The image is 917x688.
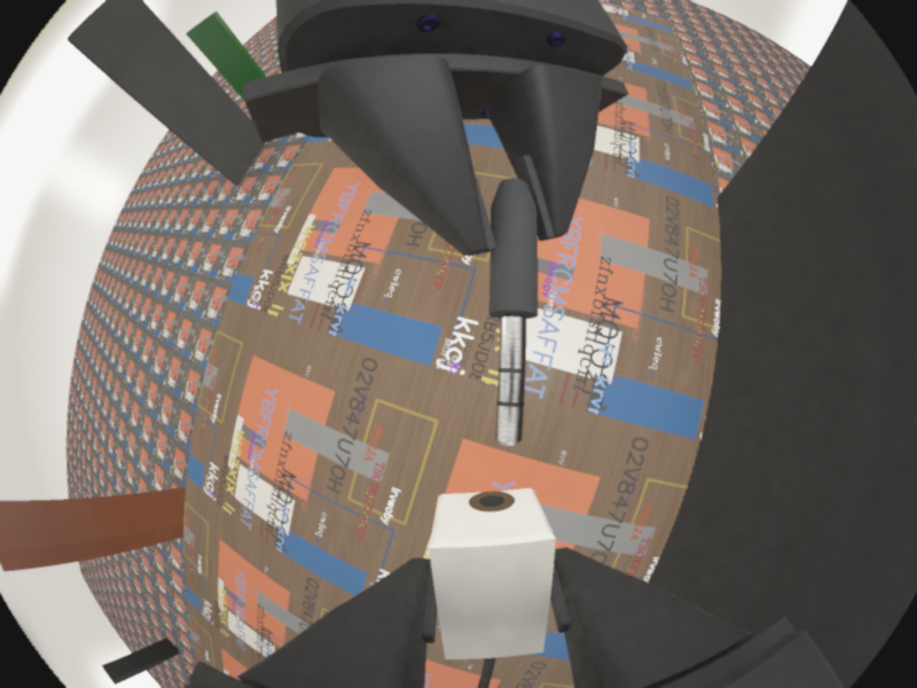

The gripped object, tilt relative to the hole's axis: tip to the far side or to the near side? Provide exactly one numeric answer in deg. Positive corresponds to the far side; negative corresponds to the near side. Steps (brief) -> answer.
If it were straight, the gripped object would be seen about 72° from end-on
It's seen about 78° from end-on
Its tail end leans 78 - 72 = 6° to the far side, so its tip points to the near side
Final answer: -6
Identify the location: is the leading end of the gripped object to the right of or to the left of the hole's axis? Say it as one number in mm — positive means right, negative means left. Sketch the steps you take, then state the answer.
Tip at [508, 443], hole at [491, 501]
Gap along the axis ≈ 17.5 mm
Pushed straight in, it lands at [509, 508]
Its miss has a component of 17.7 px right
Scale that way ≈ 3.94 px/mm
Offset = 17.7 / 3.94 = 4.5 mm
Final answer: 4.5
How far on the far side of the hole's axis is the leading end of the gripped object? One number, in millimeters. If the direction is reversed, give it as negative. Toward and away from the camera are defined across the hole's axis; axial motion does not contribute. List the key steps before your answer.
Tip at [508, 443], hole at [491, 501]
Gap along the axis ≈ 17.5 mm
Pushed straight in, it lands at [509, 508]
Its miss has a component of 8.0 px to the near side
Scale that way ≈ 1.81 px/mm
Offset = 8.0 / 1.81 = 4.4 mm
Final answer: -4.4
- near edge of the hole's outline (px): [491, 507]
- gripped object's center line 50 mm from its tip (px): [513, 236]
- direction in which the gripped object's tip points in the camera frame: [-0.04, 1.00, -0.09]
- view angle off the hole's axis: 62°
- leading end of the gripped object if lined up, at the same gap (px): [489, 438]
